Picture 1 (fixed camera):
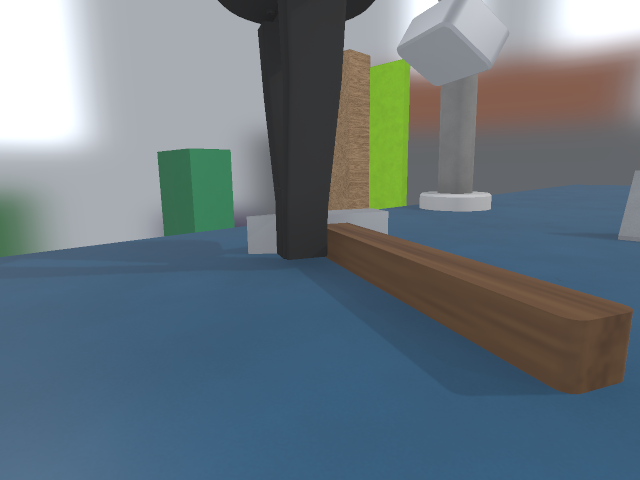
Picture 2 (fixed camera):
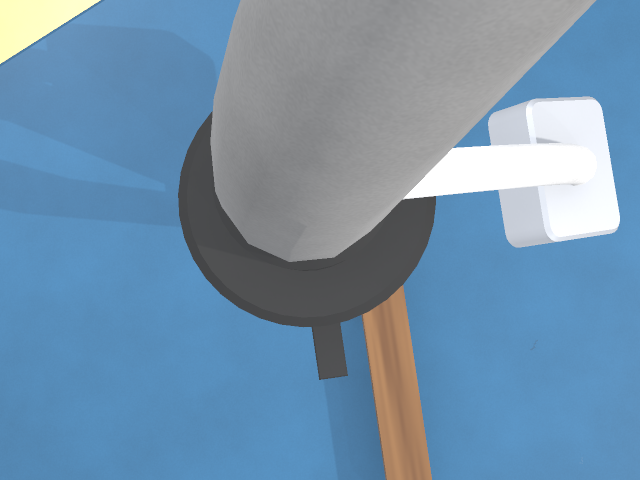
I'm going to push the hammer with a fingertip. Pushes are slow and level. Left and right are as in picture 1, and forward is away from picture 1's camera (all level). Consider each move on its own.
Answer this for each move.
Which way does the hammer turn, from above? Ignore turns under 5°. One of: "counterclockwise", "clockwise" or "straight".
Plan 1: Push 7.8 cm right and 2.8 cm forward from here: counterclockwise
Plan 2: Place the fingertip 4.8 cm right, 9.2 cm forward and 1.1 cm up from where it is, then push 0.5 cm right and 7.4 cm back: clockwise
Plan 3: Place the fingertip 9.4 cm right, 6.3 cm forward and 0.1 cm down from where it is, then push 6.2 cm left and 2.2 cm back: straight
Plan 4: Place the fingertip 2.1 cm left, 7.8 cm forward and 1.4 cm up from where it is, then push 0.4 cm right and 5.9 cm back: counterclockwise
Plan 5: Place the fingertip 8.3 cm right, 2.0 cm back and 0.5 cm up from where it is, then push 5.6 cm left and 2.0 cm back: clockwise
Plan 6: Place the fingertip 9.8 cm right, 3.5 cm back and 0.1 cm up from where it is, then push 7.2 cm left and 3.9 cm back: clockwise
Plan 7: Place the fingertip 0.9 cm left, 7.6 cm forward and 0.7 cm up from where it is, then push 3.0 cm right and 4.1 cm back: straight
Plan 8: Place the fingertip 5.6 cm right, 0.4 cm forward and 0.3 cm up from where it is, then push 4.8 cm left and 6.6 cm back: clockwise
